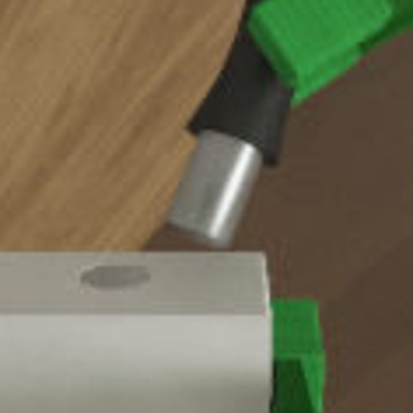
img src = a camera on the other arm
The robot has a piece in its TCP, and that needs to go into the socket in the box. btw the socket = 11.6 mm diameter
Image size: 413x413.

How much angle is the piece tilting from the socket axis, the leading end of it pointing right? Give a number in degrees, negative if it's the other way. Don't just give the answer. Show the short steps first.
Leading end at (194, 235)
30 mm back along its center line: (264, 66)
If it were straight, that would be at (192, 46)
The difference has a component of 77.3 px right
At about 6.36 px/mm, that's 77.3 / 6.36 = 12.2 mm
Its rear end leans asin(12.2 / 30) = 24° that way, so its leading end points left
Final answer: -24
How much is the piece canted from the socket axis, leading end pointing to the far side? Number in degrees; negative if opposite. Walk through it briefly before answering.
If it were straight, the piece would be seen about 71° from end-on
It's seen about 97° from end-on
Its rear end leans 97 - 71 = 26° to the far side, so its leading end points to the near side
Final answer: -26
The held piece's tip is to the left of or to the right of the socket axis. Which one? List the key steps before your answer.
Leading end at (194, 235), socket at (115, 274)
Gap along the axis ≈ 6.3 mm
Pushed straight in, it lands at (195, 272)
Its miss has a component of 79.8 px right
Scale that way ≈ 6.1 px/mm
Offset = 79.8 / 6.1 = 13.1 mm
Final answer: Right
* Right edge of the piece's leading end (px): (225, 248)
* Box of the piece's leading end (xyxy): [164, 222, 225, 249]
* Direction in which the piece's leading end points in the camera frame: [-0.38, 0.93, -0.04]
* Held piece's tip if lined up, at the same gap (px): (113, 238)
